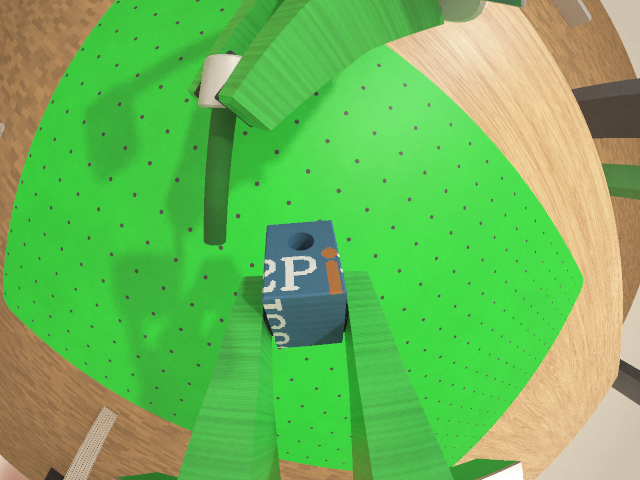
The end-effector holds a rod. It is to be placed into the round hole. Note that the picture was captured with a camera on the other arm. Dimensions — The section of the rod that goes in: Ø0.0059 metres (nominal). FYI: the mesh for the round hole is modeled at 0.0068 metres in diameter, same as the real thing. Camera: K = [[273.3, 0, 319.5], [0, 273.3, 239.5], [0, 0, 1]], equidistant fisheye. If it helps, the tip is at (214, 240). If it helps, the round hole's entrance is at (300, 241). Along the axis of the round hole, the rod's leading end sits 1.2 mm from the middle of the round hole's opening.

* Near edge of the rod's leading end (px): (215, 245)
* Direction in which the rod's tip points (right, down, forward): [-0.17, 0.90, 0.39]
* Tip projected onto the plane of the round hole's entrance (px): (216, 244)
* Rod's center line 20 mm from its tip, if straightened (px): (192, 171)

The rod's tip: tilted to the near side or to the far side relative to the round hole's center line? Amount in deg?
14° to the near side

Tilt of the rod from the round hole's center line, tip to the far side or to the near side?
Near side

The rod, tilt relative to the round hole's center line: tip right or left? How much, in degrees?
16° left
